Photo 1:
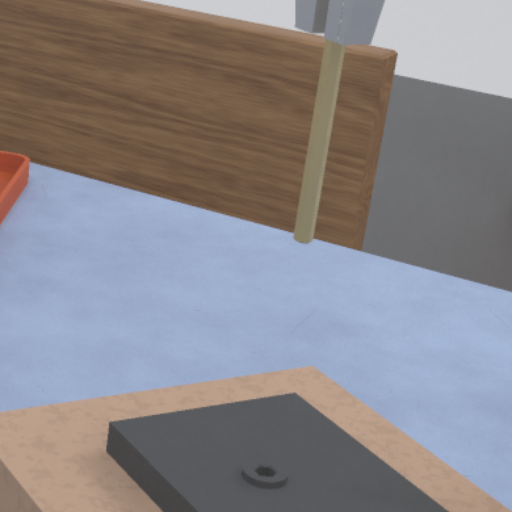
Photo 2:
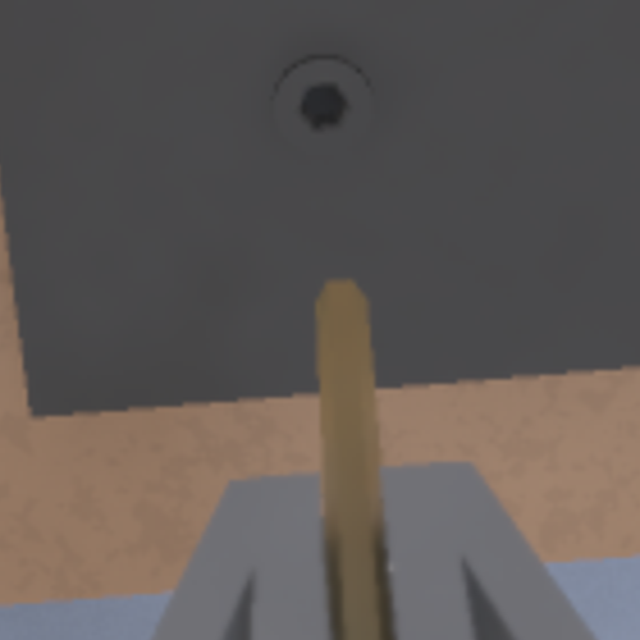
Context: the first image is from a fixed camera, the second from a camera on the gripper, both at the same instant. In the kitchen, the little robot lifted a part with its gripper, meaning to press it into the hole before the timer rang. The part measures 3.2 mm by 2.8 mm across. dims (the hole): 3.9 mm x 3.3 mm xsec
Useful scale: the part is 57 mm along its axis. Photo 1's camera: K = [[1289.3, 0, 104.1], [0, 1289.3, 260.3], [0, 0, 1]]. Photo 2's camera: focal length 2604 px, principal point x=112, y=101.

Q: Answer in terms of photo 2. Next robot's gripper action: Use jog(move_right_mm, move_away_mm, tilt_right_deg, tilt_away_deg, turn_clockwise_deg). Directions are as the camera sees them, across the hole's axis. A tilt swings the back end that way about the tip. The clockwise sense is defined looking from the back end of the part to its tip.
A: jog(-0.2, 0.0, 0, 0, 0)
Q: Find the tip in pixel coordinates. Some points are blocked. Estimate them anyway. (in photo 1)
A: x=302, y=240
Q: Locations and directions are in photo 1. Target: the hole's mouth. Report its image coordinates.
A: x=265, y=470
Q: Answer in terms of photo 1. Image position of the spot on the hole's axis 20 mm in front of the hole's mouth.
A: x=282, y=366
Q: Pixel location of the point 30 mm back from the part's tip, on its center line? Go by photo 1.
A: x=333, y=57
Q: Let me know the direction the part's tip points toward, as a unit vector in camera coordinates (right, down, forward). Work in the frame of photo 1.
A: [-0.10, 0.93, 0.36]
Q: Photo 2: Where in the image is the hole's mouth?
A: x=323, y=107
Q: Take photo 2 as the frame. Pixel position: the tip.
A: x=341, y=300
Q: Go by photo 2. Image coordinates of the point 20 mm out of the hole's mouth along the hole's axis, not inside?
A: x=329, y=187
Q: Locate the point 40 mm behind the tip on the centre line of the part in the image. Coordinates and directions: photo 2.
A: x=360, y=596
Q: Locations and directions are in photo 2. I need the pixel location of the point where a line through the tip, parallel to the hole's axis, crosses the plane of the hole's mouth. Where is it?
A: x=326, y=107
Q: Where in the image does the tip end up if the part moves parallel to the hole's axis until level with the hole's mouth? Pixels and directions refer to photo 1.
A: x=264, y=469
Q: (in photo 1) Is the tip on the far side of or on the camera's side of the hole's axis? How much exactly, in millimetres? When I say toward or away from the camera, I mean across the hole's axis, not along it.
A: 0 mm
